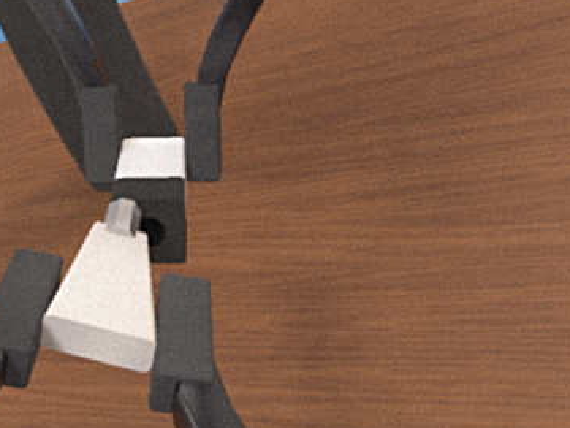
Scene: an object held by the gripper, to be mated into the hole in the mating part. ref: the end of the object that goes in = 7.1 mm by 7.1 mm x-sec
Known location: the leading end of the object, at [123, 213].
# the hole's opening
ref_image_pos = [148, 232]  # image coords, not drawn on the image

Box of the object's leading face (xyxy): [107, 197, 140, 228]
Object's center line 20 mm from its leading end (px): [113, 265]
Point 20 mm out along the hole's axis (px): [142, 289]
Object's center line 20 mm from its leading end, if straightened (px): [113, 269]
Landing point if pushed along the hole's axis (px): [125, 205]
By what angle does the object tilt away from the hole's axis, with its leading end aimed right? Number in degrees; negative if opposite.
1
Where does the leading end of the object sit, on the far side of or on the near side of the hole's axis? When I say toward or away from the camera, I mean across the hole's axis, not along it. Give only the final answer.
Near side
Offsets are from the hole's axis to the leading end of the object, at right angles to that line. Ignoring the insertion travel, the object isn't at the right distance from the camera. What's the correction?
Move it farther from the camera.
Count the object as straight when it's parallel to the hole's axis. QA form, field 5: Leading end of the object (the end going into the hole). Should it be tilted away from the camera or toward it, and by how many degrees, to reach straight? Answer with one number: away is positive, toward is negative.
-3°
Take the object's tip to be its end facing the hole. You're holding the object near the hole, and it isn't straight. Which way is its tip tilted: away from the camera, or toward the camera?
away
